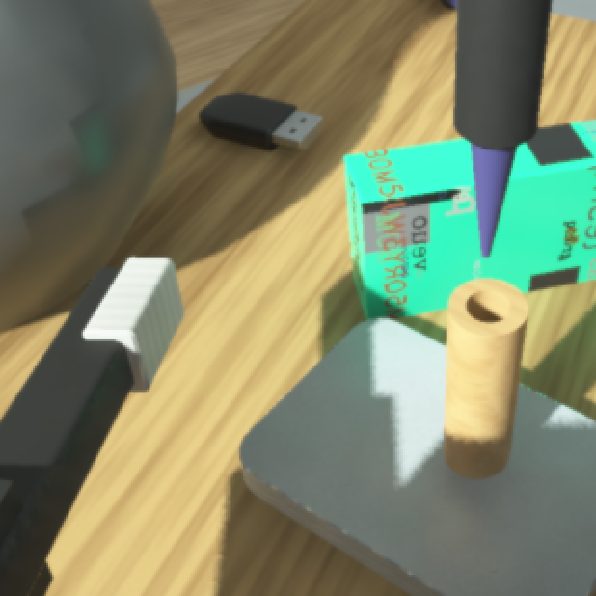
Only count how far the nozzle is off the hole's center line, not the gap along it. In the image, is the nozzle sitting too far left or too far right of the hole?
Left
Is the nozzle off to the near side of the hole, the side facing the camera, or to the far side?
near
